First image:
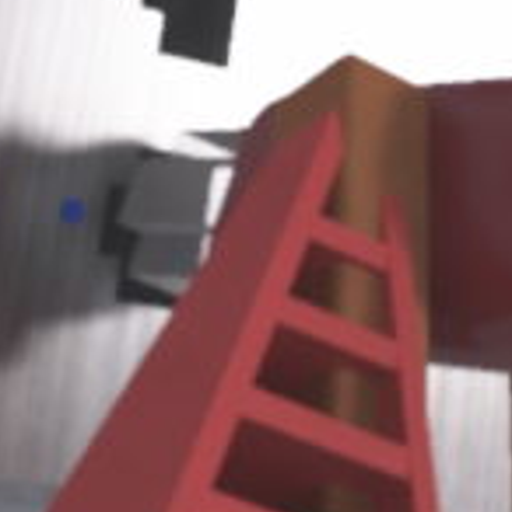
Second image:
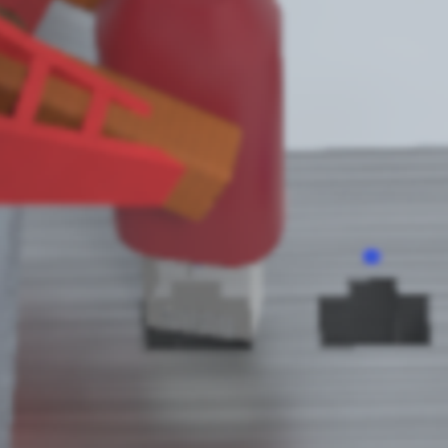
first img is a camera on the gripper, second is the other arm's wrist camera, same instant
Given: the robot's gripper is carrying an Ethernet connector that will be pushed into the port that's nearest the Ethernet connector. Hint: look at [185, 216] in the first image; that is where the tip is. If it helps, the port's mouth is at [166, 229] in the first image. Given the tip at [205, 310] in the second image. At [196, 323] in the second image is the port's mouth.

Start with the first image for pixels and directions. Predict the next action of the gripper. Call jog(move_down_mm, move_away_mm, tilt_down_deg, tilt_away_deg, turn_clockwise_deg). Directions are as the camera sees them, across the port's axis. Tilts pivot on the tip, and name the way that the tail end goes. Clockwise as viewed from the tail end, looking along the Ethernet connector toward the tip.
jog(1.0, -0.2, 0, 1, -11)
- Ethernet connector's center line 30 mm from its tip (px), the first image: [411, 219]
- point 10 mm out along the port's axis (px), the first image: [233, 231]
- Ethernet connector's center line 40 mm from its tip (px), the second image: [190, 53]
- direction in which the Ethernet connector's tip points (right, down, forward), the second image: [0.04, 0.61, 0.79]
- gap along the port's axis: 2.5 mm
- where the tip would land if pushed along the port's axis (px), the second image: [206, 324]
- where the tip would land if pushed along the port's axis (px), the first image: [169, 215]
